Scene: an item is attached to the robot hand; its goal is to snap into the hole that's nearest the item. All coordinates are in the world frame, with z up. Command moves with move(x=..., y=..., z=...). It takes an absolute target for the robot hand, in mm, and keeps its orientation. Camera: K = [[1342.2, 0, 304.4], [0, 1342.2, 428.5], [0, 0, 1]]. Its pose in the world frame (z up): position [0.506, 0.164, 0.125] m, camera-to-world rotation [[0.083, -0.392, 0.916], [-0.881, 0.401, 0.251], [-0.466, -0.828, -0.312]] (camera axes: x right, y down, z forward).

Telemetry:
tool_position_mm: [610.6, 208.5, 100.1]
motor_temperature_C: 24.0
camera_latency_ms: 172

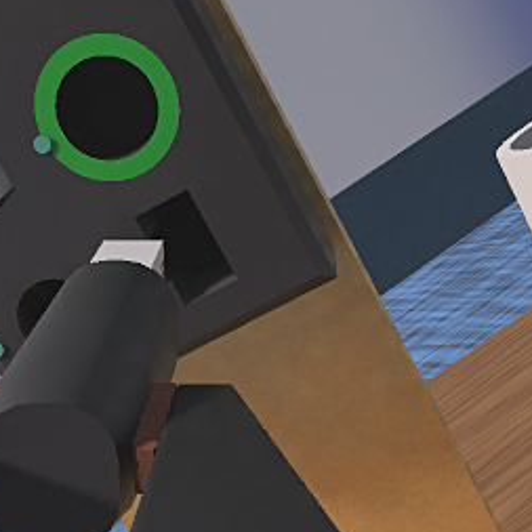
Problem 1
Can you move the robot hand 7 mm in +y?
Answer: move(x=610.6, y=215.5, z=100.1)
